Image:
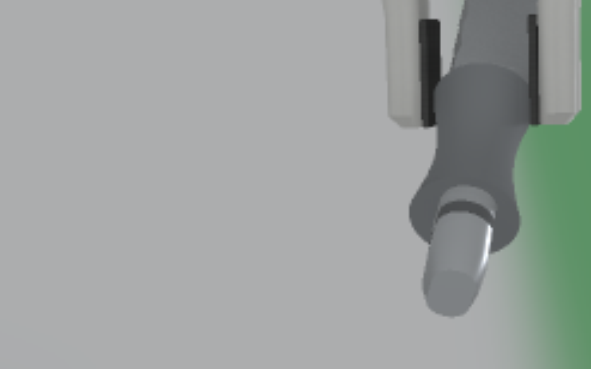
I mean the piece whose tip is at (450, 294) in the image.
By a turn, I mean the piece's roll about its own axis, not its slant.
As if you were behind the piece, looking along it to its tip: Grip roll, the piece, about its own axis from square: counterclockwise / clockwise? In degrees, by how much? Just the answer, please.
counterclockwise, 20°
